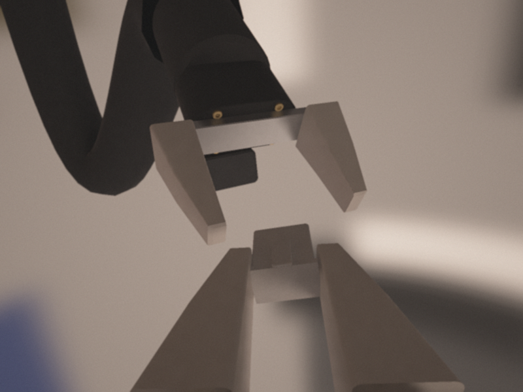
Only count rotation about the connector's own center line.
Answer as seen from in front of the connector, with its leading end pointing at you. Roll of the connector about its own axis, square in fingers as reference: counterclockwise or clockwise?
clockwise
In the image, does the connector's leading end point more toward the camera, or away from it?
away
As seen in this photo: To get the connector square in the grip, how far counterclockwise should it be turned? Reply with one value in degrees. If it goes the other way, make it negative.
-6
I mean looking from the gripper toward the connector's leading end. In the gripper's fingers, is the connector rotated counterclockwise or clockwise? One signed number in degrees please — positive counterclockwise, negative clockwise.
6
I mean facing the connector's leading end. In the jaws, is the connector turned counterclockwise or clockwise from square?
clockwise
